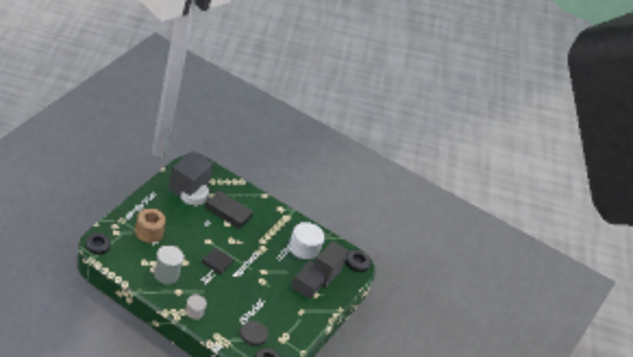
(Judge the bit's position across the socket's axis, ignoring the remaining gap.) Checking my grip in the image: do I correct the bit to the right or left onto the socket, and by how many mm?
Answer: Right, 1 mm
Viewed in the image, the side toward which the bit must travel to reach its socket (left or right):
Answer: Right
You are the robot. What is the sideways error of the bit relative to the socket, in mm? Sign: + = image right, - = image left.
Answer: -1 mm
